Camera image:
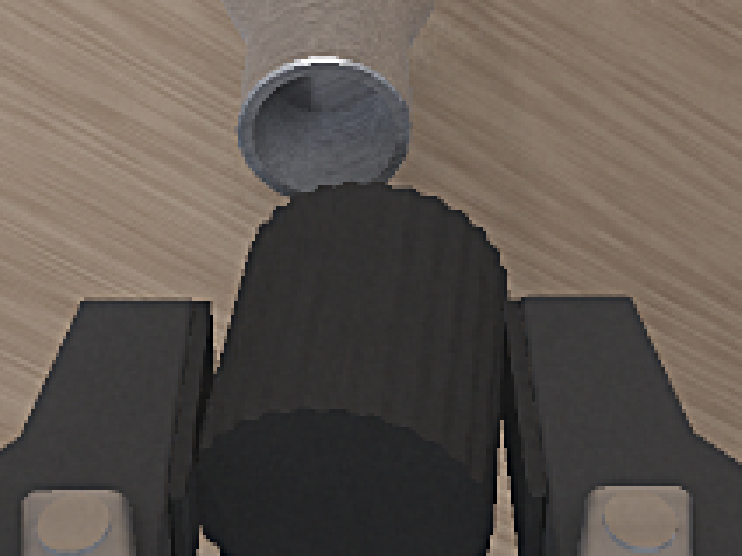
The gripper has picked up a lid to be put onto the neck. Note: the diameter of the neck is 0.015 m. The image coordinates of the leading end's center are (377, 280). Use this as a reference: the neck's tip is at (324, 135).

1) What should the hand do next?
Tilt the lid's tail end 7.8° right and 6.9° closer to the camera, pivoting on its leading end. Shift the lid 4.4 mm left and 8.9 mm closer to the camera. Then guide it straight on.
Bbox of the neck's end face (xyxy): [237, 59, 412, 207]
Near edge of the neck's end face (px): (324, 59)
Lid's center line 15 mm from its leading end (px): (352, 430)
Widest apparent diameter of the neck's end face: 176 px
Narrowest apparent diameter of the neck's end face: 147 px

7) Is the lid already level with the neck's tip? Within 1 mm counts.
No
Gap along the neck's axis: 7.8 mm
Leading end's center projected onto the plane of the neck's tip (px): (376, 221)
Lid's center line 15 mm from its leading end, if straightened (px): (380, 414)
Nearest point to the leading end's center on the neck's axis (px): (323, 191)
